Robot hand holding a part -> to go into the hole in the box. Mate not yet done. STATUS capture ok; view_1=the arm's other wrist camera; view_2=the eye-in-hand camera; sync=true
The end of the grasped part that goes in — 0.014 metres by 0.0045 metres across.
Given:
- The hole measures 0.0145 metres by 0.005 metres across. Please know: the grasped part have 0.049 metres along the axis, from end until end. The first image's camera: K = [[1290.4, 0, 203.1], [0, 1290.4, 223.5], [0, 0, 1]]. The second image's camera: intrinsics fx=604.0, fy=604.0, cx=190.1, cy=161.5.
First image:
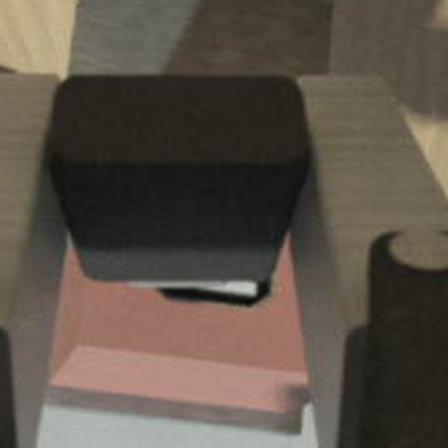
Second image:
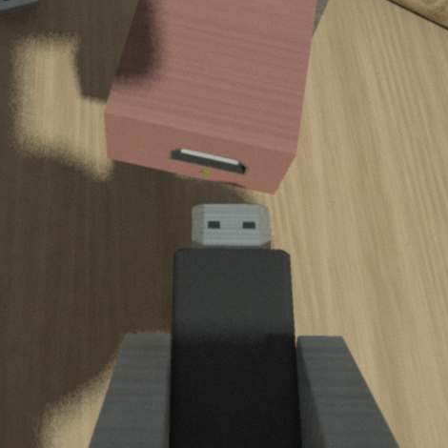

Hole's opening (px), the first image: (211, 281)
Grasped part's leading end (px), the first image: (178, 267)
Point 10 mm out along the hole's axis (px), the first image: (230, 263)
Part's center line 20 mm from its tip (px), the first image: (178, 220)
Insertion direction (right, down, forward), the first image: [-0.20, 0.23, 0.95]
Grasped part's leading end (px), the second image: (230, 207)
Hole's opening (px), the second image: (208, 160)
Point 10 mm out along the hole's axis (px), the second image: (199, 207)
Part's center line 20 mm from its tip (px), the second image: (232, 317)
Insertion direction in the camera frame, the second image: [0.19, -0.87, 0.45]
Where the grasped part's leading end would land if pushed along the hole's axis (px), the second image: (238, 164)
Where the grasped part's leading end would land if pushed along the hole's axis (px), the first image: (164, 282)

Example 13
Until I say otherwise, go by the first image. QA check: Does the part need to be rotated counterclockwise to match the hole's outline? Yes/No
No

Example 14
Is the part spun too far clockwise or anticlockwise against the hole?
anticlockwise

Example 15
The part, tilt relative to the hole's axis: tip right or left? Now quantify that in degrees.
11° right

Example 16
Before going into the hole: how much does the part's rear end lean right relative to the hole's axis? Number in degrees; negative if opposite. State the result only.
-11

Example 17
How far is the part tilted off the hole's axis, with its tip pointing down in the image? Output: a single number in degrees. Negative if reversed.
1

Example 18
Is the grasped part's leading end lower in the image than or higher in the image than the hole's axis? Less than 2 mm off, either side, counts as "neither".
neither

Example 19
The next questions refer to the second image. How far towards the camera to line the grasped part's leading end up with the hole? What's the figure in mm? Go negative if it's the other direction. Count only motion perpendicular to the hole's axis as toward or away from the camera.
-1

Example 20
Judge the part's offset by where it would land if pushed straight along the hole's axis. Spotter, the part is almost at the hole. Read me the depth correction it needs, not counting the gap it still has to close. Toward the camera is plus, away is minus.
-1 mm
